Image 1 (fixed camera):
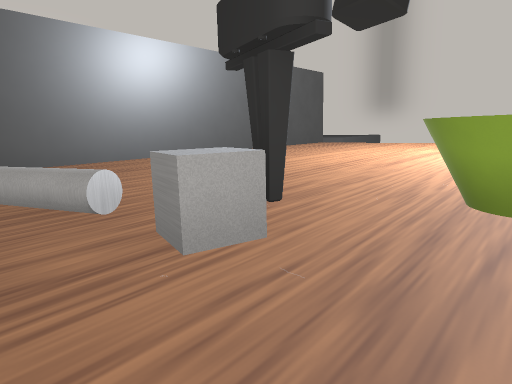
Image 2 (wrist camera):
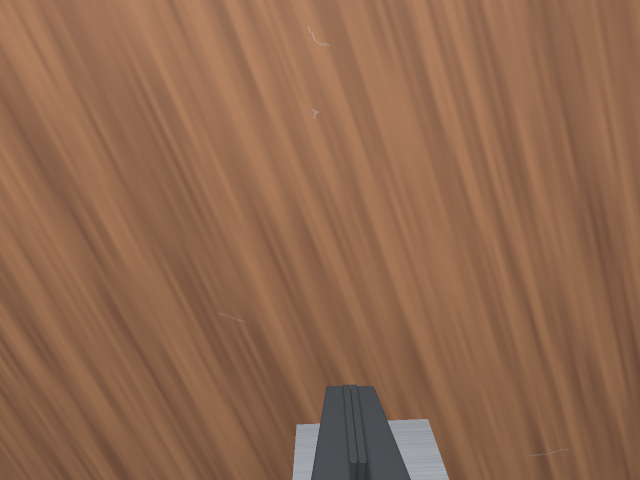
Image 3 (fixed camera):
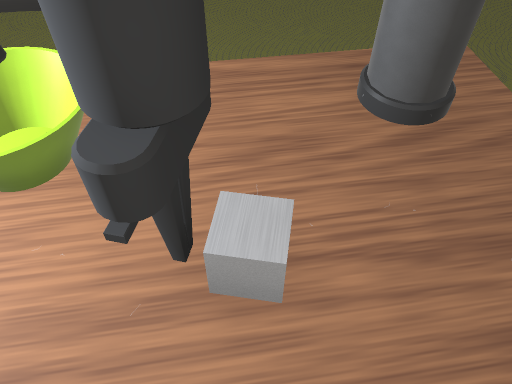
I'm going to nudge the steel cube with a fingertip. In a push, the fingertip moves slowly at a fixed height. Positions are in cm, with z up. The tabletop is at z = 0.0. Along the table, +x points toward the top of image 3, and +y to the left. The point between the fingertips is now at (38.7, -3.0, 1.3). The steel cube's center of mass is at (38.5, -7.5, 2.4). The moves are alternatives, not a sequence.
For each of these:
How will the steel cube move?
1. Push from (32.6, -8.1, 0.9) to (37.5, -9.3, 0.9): It slides, and turns counterclockwise by about 35° (seen from above).
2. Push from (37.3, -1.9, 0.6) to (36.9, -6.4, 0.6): It slides, and turns counterclockwise by about 15° (seen from above).
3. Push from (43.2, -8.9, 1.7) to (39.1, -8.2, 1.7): It slides, and turns clockwise by about 10° (seen from above).
